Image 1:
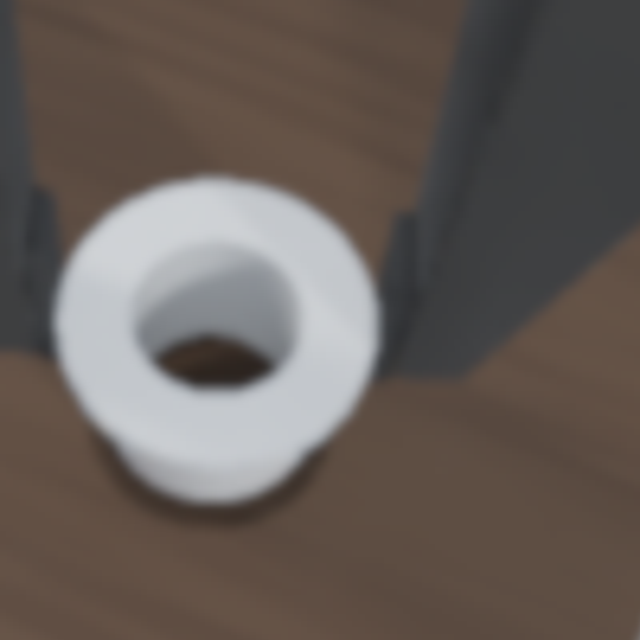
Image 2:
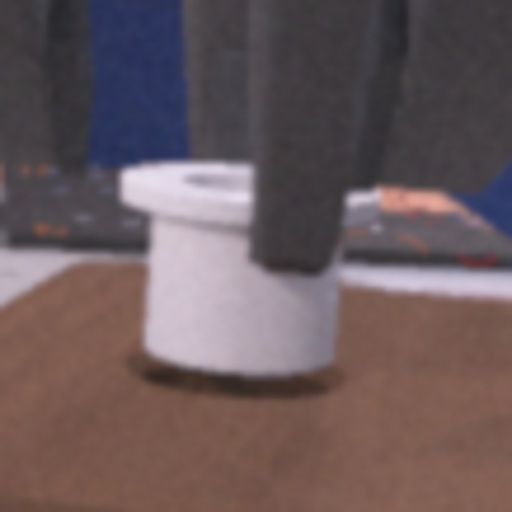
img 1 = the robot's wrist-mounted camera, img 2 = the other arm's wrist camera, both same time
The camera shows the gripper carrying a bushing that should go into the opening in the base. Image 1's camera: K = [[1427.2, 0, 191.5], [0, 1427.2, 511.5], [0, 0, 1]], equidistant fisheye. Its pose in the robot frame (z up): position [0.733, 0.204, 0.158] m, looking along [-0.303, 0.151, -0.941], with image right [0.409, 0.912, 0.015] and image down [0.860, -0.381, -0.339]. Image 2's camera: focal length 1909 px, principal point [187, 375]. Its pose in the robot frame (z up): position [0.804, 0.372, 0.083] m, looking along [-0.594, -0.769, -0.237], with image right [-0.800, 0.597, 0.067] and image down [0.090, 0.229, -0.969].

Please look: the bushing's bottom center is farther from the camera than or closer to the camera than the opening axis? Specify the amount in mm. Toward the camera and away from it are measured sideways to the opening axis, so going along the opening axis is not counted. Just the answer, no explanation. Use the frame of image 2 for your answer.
0.0 mm

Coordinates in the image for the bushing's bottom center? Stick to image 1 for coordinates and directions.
[211, 402]

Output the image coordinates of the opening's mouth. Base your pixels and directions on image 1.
[210, 412]

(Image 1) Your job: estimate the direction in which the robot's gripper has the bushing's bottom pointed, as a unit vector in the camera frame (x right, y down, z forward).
[-0.02, 0.34, 0.94]

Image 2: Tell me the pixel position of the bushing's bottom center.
[238, 350]

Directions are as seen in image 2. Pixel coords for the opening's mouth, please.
[236, 370]

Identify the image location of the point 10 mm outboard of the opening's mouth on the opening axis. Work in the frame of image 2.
[243, 272]

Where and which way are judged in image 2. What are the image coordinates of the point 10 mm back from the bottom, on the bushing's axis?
[246, 251]

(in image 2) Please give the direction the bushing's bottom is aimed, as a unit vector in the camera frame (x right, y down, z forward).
[-0.07, 0.97, 0.24]

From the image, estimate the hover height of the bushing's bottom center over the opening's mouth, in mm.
2.1

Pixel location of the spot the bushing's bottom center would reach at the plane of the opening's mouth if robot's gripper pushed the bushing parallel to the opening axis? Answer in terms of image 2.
[237, 370]

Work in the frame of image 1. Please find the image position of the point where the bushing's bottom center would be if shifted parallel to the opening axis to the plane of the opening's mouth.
[210, 411]

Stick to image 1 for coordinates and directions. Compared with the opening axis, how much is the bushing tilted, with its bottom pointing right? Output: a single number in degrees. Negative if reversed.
0
